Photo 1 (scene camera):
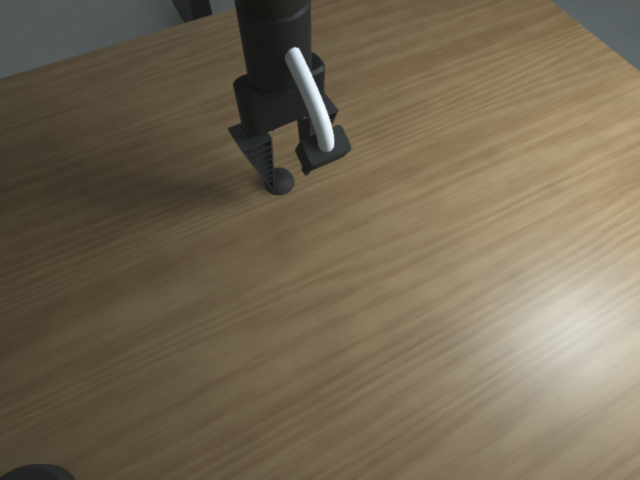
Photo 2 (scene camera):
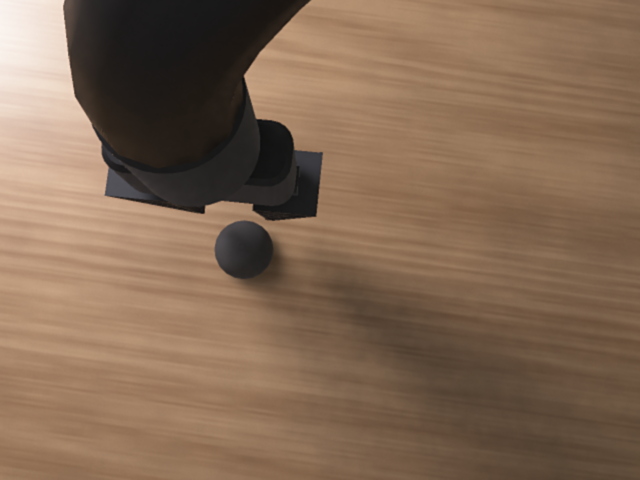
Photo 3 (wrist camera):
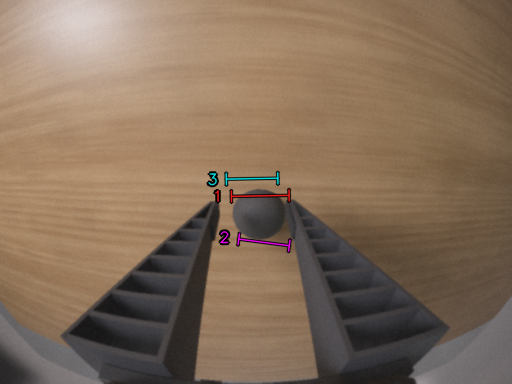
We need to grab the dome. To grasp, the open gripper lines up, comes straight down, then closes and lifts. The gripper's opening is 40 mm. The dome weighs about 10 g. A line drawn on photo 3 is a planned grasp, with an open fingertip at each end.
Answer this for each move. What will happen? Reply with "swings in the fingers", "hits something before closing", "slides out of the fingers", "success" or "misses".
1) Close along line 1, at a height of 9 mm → slides out of the fingers
